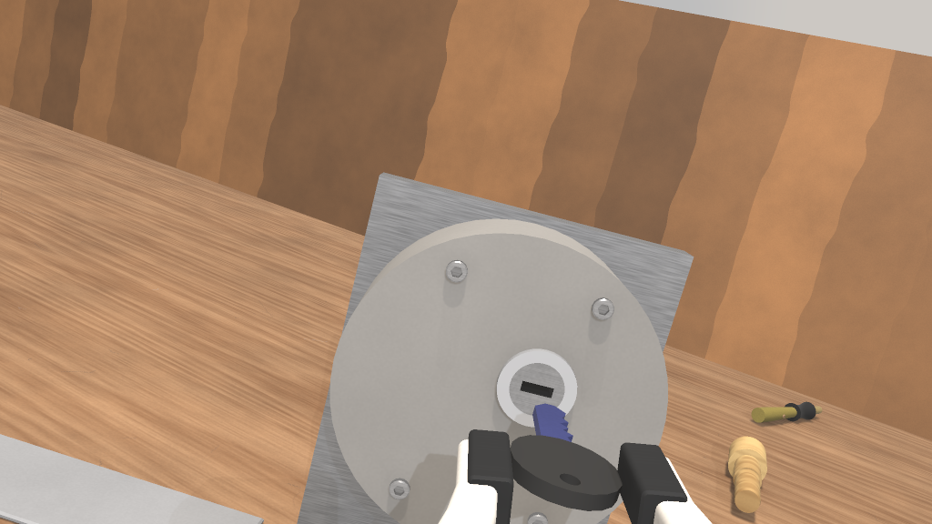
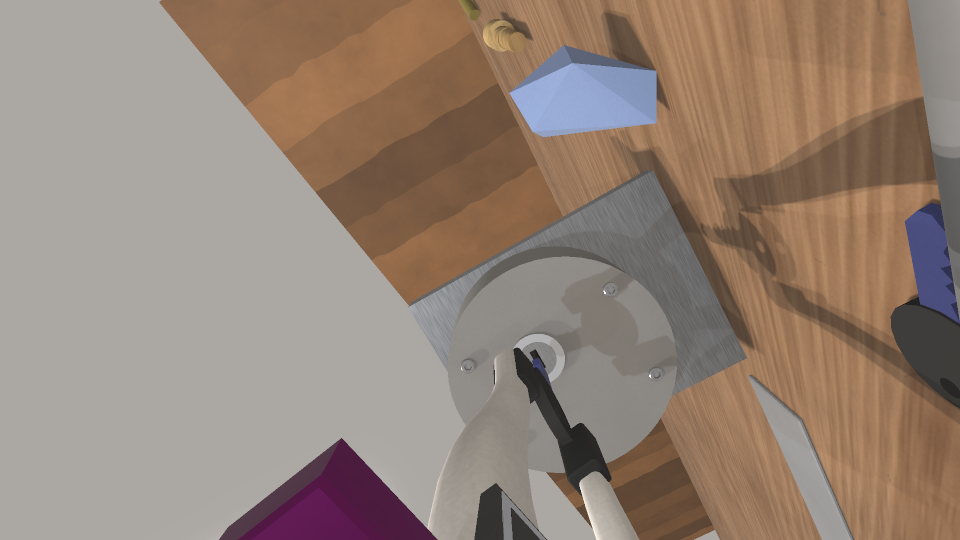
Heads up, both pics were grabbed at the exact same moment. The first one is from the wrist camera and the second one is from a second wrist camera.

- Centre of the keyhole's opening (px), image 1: (536, 389)
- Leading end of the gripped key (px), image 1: (548, 409)
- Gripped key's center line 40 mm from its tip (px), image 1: (569, 494)
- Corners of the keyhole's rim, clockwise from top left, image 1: (522, 380), (554, 388), (551, 398), (519, 390)
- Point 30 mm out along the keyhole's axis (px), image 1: (548, 441)
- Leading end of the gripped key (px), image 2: (538, 364)
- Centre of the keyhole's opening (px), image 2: (537, 359)
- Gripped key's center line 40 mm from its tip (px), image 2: (553, 420)
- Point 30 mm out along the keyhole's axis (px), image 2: (547, 395)
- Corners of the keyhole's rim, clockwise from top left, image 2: (529, 352), (535, 349), (546, 367), (539, 370)
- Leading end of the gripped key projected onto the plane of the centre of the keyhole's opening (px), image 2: (536, 354)
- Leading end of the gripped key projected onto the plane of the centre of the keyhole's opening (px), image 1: (544, 393)

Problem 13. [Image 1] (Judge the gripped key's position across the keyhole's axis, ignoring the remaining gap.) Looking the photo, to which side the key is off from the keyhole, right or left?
Right

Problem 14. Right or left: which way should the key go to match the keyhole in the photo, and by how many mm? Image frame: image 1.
Left, 1.6 mm

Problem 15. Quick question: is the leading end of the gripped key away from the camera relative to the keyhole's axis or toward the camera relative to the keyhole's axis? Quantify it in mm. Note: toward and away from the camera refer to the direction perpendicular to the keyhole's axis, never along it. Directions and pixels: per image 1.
Away, 1.5 mm

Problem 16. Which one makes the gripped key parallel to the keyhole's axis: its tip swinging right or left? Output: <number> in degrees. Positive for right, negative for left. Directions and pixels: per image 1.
-0.2

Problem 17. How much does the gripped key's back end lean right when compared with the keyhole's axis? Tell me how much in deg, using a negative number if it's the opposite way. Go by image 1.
-0.2

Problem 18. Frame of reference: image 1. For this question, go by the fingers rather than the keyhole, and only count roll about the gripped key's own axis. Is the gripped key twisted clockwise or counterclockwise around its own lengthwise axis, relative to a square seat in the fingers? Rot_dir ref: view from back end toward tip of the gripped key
Clockwise

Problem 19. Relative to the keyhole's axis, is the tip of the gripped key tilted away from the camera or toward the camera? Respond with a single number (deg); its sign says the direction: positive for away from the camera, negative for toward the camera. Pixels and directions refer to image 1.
0.1
